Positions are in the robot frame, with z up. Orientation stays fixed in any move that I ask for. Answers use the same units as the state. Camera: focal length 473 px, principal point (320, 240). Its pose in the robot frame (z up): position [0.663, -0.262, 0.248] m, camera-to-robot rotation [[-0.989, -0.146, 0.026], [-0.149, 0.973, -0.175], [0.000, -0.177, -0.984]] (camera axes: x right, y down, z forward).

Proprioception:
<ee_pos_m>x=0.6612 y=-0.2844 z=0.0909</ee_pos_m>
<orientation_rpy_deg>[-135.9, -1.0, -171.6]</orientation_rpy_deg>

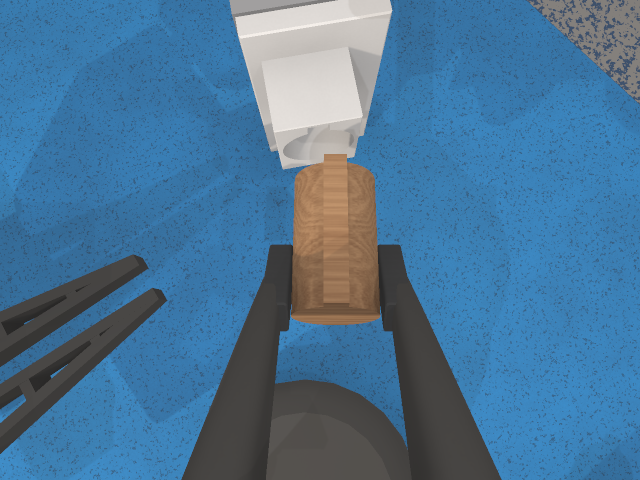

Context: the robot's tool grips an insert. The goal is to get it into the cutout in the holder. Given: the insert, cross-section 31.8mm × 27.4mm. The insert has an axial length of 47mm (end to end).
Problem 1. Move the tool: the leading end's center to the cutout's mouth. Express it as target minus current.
x=0.0085 y=-0.0191 z=-0.0183
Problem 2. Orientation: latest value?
[-135.9, -1.0, -171.6]
